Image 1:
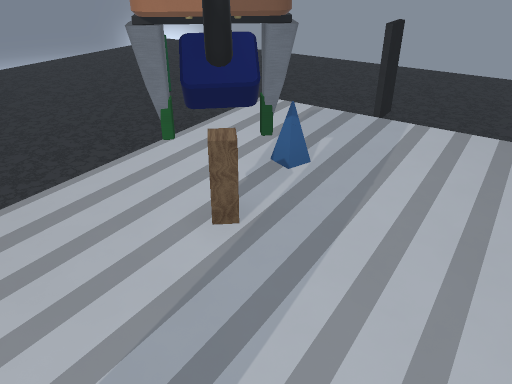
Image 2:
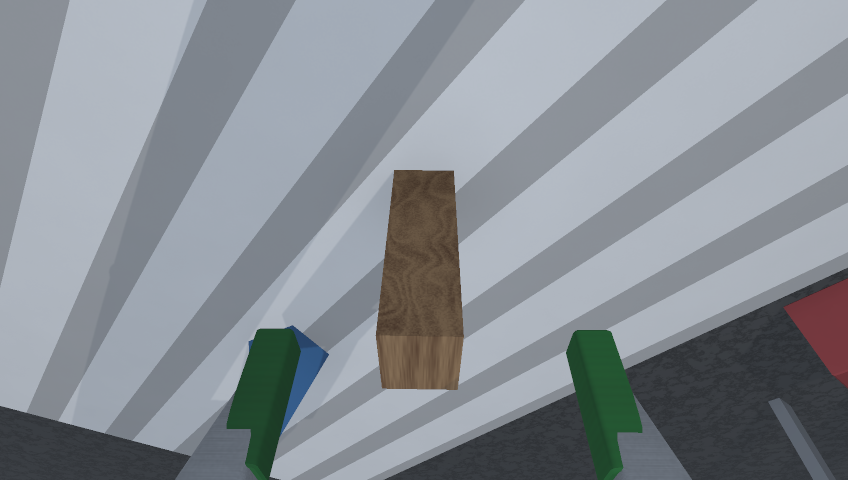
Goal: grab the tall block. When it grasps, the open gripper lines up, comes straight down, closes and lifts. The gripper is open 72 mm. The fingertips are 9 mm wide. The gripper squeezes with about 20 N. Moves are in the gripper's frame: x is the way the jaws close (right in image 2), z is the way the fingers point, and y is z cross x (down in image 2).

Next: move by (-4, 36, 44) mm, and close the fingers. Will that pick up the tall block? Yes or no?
Yes
